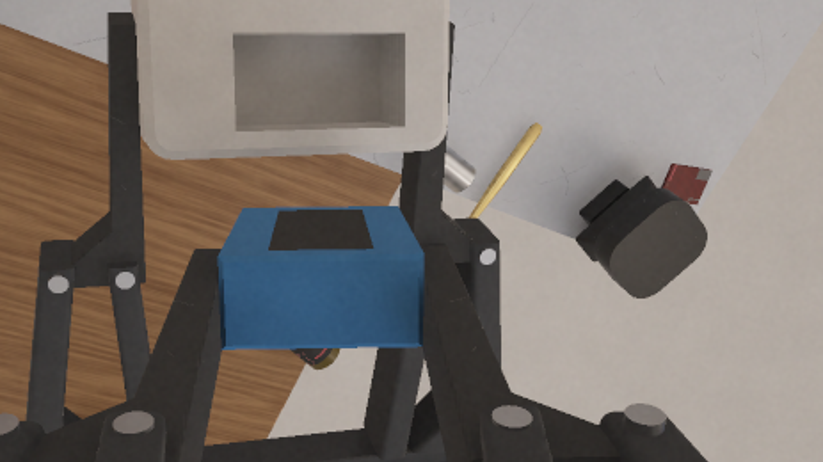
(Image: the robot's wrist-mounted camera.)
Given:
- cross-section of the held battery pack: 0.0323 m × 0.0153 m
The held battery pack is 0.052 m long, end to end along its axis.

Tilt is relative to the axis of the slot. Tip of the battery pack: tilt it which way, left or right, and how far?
14° to the left
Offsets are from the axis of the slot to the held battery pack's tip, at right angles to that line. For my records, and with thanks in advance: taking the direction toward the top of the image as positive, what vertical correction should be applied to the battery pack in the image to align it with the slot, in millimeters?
+33.1 mm
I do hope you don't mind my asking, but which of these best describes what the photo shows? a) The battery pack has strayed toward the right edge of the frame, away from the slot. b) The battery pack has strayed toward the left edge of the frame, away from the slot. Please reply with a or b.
b
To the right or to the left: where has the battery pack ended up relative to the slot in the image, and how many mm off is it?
To the left, 1.8 mm
